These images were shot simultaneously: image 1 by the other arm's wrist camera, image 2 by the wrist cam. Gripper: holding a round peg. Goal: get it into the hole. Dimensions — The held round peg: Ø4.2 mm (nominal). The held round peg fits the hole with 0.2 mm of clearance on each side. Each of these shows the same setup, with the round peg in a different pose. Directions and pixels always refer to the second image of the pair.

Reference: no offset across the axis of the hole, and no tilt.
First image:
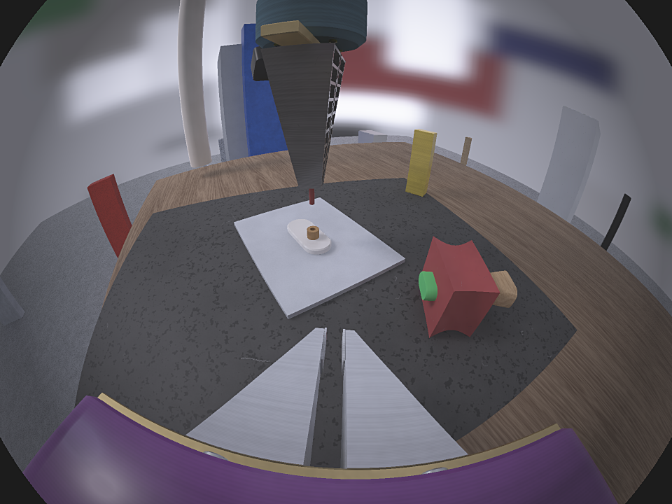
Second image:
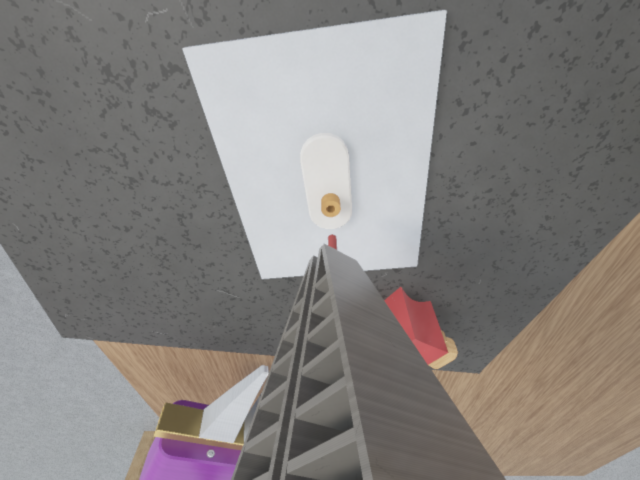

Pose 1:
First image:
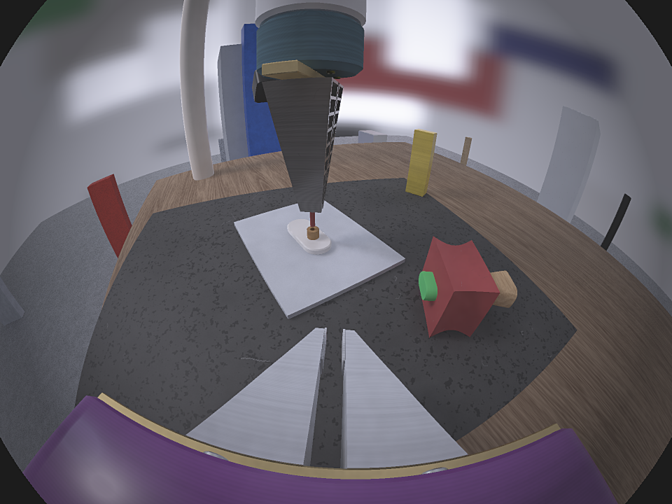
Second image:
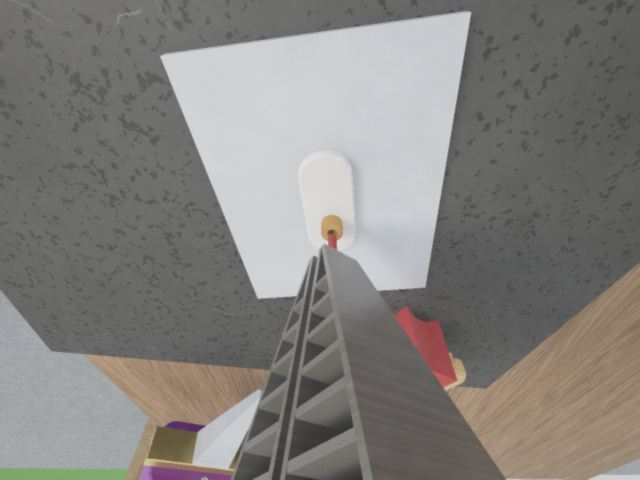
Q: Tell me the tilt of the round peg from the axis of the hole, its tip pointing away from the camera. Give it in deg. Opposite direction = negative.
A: 2
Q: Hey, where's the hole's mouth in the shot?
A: [332, 233]
